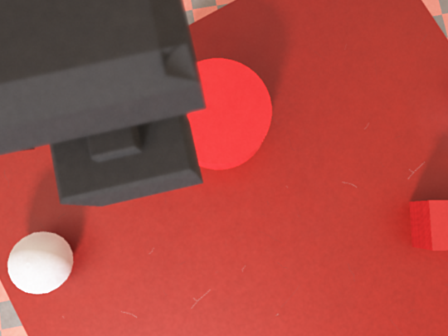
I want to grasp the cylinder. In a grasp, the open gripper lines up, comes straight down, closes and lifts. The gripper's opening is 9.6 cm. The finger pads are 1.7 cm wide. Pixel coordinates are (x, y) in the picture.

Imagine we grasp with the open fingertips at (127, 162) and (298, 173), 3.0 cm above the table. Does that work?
No.
